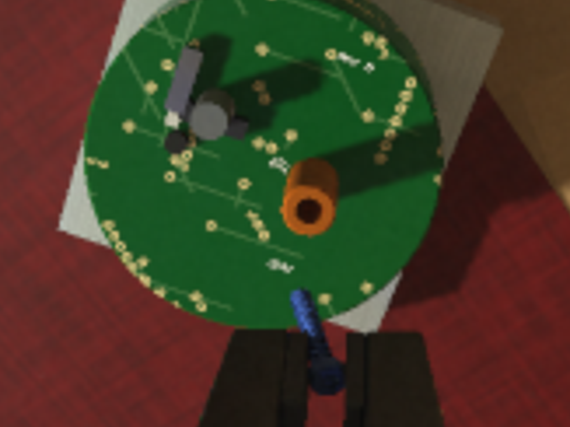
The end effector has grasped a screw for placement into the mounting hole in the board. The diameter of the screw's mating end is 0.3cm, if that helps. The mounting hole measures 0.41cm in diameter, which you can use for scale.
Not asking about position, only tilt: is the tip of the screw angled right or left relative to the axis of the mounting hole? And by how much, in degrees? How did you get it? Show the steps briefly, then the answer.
Tip at [301, 296]
10 mm back along its center line: [315, 339]
If it were straight, that would be at [296, 331]
The difference has a component of 19.2 px right
At about 7.94 px/mm, that's 19.2 / 7.94 = 2.4 mm
Its rear end leans asin(2.4 / 10) = 14° that way, so its tip points left
Answer: 14° left
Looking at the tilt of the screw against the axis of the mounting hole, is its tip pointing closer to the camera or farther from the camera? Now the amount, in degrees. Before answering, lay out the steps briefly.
Tip at [301, 296]
10 mm back along its center line: [315, 339]
If it were straight, that would be at [296, 331]
The difference has a component of 7.6 px farther from the camera
At about 7.05 px/mm, that's 7.6 / 7.05 = 1.1 mm
Its rear end leans asin(1.1 / 10) = 6° that way, so its tip points closer to the camera
Answer: 6° closer
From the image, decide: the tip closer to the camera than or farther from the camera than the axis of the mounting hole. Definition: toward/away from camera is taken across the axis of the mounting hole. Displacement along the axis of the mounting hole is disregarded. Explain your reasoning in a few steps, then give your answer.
Tip at [301, 296], mounting hole at [309, 211]
Gap along the axis ≈ 21.4 mm
Pushed straight in, it lands at [308, 235]
Its miss has a component of 24.1 px farther from the camera
Scale that way ≈ 6.21 px/mm
Offset = 24.1 / 6.21 = 3.9 mm
Answer: farther
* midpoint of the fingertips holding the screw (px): [327, 363]
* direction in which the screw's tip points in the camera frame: [-0.23, -0.53, 0.82]
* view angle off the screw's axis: 35°
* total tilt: 15°
